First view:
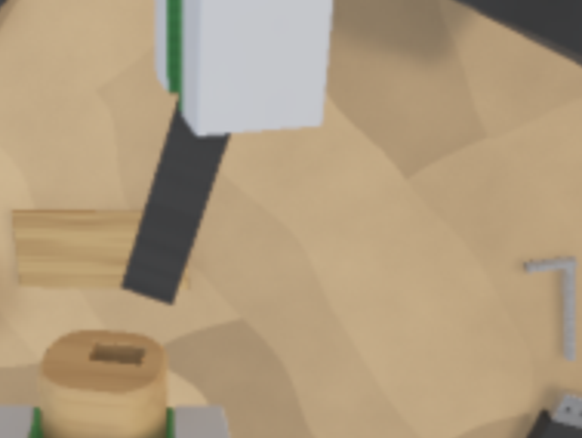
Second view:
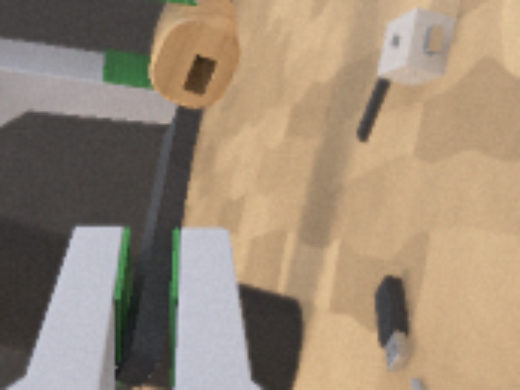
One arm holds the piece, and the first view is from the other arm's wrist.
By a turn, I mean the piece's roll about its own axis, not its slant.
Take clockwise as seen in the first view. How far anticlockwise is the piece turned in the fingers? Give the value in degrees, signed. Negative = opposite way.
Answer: -21

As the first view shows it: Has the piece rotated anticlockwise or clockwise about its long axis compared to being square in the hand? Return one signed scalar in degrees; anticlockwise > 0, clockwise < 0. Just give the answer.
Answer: -21

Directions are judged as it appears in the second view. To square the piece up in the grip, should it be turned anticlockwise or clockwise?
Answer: Anticlockwise

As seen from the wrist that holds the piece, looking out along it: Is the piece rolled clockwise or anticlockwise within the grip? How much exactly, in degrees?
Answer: 21° clockwise

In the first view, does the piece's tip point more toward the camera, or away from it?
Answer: Away
